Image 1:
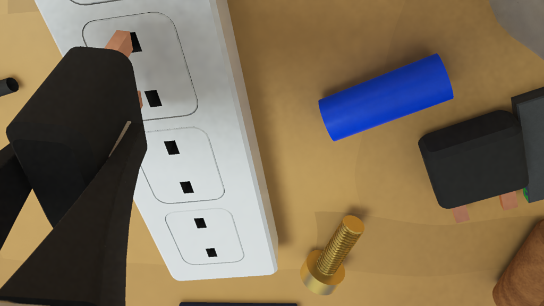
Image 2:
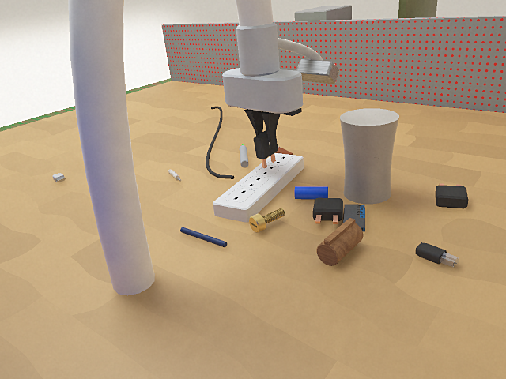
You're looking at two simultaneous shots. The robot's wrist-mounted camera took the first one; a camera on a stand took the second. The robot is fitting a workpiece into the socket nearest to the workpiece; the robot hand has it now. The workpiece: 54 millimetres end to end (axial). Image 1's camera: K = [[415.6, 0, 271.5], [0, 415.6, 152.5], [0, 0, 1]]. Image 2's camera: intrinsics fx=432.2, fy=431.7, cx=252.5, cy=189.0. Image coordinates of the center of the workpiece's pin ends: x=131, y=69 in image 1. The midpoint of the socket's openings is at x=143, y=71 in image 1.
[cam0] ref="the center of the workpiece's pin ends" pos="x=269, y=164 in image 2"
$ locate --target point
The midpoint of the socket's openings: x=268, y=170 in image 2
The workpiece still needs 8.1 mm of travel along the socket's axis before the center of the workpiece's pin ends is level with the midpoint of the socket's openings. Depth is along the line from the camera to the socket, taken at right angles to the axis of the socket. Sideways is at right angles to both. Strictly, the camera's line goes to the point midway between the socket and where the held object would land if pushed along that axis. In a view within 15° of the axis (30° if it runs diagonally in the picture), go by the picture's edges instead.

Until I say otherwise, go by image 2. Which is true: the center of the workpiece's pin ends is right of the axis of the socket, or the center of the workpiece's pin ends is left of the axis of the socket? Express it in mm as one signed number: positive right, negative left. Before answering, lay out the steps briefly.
Tip at x=269, y=164, socket at x=268, y=170
Gap along the axis ≈ 8.1 mm
Pushed straight in, it lands at x=269, y=169
Its miss has a component of 1.5 px right
Scale that way ≈ 0.62 px/mm
Offset = 1.5 / 0.62 = 2.4 mm
=> 2.4
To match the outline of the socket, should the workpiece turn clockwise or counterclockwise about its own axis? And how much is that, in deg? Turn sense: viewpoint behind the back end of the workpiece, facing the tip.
Counterclockwise, 13°
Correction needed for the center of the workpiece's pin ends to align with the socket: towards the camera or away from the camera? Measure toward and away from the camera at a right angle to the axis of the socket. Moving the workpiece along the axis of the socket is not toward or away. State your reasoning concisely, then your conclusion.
Image 2: tip at x=269, y=164, socket at x=268, y=170
Image 1: tip at x=131, y=69, socket at x=143, y=71
Let g be the gap along the axis, d the offset away from image 2's camera, and s the offset to the right in image 2
s ≈ 2.4 mm
In image 2 it looks 9.2 mm out along the axis: 0.92 g + 0.4 d = 9.2
In image 1 it looks -3.6 mm across the axis (right is positive): -0.96 d + 0.29 s = -3.6
Solving: g = 8.1 mm, d = 4.5 mm
=> Towards
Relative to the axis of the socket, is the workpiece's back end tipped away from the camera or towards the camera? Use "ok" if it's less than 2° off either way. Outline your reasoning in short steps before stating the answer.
If it were straight, the workpiece would be seen about 67° from end-on
It's seen about 64° from end-on
Its back end leans 67 - 64 = 3° towards the camera, so its tip points away from the camera
=> Towards
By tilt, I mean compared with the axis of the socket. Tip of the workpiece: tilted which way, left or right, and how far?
4° to the right
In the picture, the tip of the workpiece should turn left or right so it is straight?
left
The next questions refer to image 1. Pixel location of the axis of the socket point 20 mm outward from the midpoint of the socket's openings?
x=126, y=101
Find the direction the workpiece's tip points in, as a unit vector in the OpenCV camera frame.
[0.06, -0.69, 0.72]
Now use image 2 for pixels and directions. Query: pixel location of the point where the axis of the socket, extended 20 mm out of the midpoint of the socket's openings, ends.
x=267, y=159
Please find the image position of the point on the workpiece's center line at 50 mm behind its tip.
x=264, y=135
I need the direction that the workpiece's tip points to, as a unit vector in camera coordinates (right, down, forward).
[0.17, 0.86, 0.48]
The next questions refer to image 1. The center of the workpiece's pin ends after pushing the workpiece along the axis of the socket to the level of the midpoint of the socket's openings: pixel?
x=138, y=58
